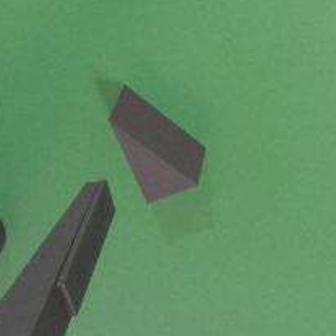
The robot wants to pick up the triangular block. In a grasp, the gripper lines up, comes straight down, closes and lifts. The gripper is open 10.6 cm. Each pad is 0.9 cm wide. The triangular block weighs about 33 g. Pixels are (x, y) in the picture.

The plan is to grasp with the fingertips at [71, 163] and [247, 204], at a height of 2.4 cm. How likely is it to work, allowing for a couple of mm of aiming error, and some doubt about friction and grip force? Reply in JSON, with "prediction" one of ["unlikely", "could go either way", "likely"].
{"prediction": "could go either way"}
